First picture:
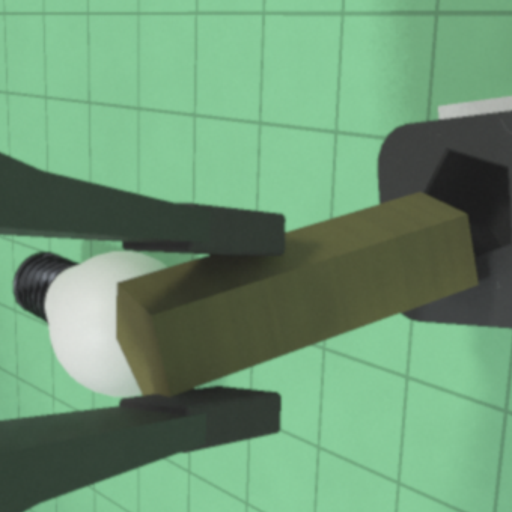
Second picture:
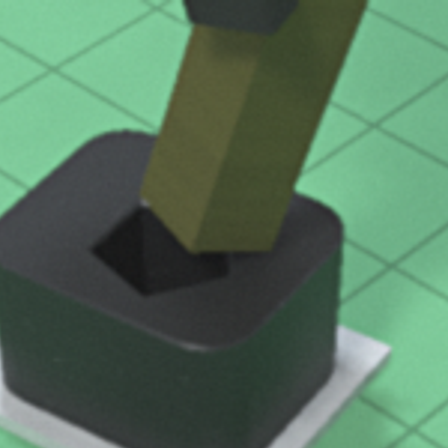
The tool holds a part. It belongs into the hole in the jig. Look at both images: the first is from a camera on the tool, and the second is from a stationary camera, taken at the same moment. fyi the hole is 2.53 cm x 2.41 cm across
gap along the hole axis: 4.3 mm

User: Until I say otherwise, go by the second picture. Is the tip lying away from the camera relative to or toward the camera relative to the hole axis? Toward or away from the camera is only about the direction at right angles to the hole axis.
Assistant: away
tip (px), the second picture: [211, 210]
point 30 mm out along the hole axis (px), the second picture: [162, 96]
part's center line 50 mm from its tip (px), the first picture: [242, 313]
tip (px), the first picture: [440, 247]
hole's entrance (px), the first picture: [465, 208]
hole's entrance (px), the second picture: [166, 246]
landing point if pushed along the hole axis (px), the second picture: [211, 230]

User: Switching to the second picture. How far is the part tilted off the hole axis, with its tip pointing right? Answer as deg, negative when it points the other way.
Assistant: -16

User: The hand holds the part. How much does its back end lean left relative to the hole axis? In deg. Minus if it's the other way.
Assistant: -16
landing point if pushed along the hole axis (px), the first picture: [452, 245]
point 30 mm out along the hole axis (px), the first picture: [373, 220]
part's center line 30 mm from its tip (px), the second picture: [263, 63]

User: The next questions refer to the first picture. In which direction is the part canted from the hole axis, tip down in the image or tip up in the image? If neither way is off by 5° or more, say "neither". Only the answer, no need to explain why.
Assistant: up

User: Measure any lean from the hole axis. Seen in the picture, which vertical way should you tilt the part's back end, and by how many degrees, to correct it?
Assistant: Up, 7°
